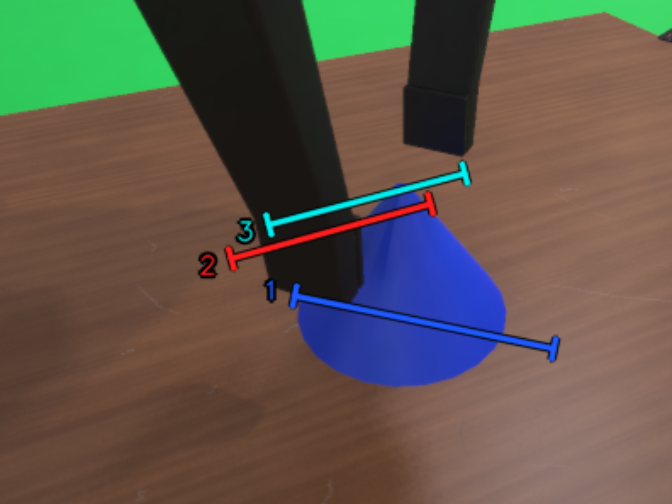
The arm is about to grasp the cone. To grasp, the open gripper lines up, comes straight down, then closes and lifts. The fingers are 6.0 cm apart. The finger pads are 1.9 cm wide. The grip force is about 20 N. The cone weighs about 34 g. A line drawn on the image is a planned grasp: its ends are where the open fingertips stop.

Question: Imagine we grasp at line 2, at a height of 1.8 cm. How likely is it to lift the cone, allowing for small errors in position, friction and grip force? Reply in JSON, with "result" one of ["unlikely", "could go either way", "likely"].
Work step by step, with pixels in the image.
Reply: Open fingertips: [231, 258] and [430, 204]
Way in: clear.
The fingers overlap it by 1.1 cm from their tips.
They meet a corner or a slope.
That's too steep for friction to hold.
Answer: {"result": "unlikely"}
